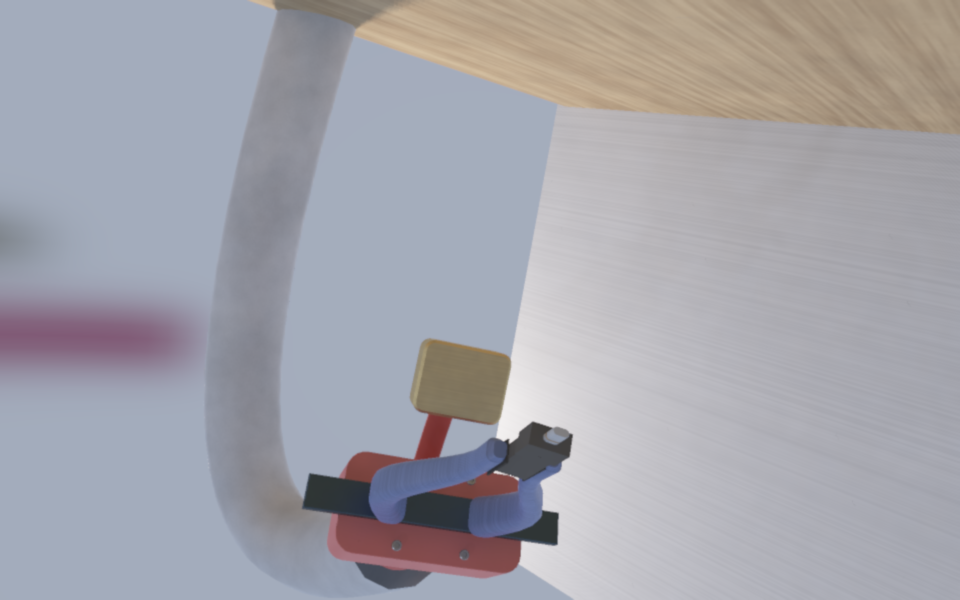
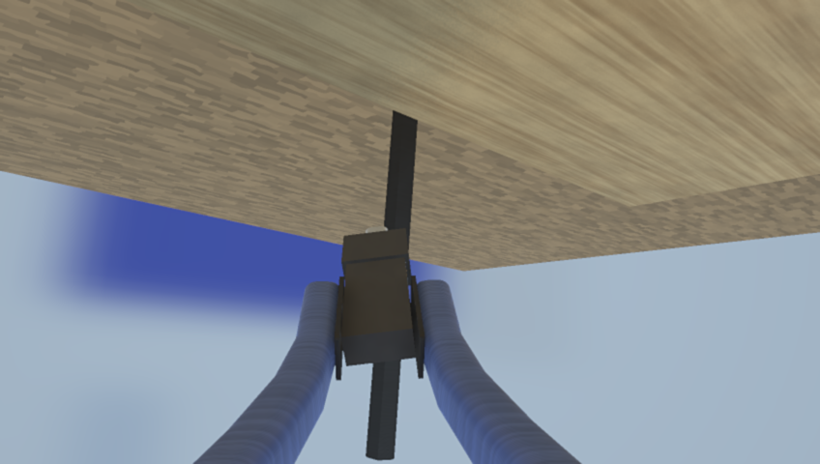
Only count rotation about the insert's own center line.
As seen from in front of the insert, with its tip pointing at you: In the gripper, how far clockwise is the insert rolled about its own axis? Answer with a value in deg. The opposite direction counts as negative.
7.5
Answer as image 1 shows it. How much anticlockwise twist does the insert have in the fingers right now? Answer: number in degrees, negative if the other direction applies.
-7.5
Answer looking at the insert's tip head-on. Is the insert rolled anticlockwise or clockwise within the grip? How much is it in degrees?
7.5° clockwise
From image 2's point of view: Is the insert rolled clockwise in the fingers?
no
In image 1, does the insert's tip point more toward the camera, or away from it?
toward
